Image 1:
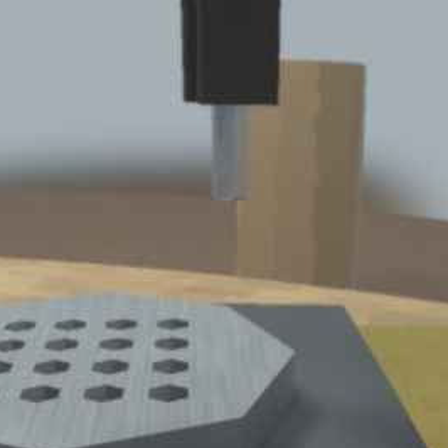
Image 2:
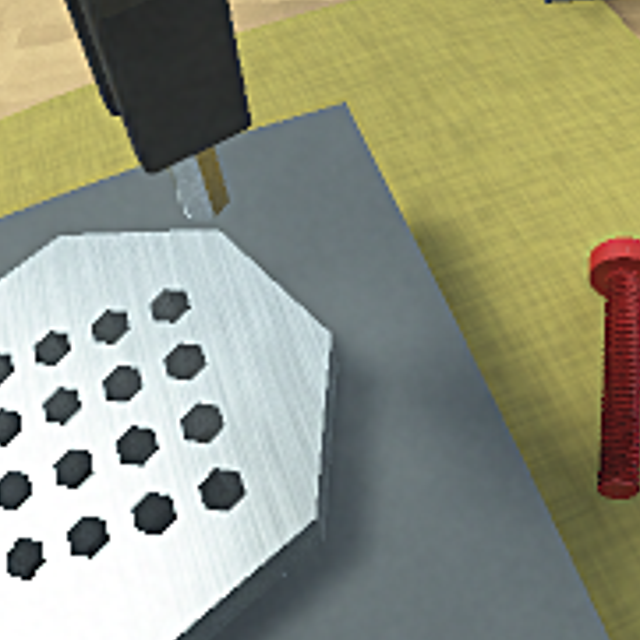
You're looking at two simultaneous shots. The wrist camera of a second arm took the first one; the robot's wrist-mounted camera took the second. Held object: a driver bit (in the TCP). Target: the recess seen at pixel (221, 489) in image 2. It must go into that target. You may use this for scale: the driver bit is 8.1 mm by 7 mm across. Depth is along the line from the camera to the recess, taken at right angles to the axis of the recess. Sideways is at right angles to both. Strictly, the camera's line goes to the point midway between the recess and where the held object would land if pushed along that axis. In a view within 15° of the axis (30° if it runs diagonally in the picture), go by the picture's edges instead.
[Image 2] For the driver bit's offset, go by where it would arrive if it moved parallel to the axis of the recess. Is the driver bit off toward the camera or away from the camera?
away from the camera
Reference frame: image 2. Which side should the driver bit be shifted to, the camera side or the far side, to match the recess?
The camera side, 31.7 mm.
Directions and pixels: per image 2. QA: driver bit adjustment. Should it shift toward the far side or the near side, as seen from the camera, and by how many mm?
Near side, 31.7 mm
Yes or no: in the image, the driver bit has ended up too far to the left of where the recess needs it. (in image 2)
No
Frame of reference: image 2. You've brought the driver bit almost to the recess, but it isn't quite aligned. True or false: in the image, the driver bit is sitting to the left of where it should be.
False
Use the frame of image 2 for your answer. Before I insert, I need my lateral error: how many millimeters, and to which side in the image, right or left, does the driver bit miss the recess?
16.3 mm, right
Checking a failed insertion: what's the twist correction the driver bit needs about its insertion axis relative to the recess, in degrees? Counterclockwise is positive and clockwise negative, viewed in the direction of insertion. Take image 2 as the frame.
-12°
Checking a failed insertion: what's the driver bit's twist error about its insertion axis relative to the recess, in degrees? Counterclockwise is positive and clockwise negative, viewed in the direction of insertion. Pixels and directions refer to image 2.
12°
